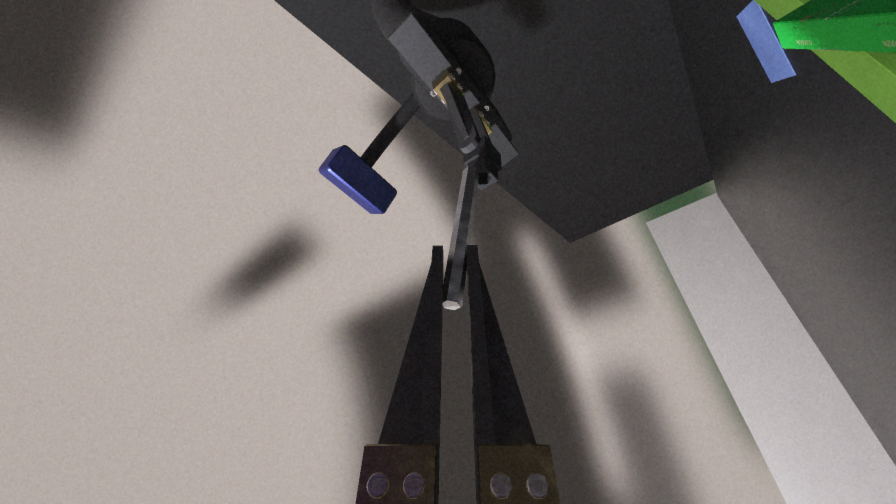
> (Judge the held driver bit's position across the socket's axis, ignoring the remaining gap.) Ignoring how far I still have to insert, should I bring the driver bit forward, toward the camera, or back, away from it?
I should bring it back.

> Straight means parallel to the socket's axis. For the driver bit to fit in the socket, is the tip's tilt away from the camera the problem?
No

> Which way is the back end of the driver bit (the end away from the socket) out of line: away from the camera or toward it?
Away from the camera

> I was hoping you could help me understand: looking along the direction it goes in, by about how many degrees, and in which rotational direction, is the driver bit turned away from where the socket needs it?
18° clockwise

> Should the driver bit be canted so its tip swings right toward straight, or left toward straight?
Left

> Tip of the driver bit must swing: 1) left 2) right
1

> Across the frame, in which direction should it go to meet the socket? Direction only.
right

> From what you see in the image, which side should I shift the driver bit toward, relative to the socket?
The right

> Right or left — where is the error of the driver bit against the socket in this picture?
Left
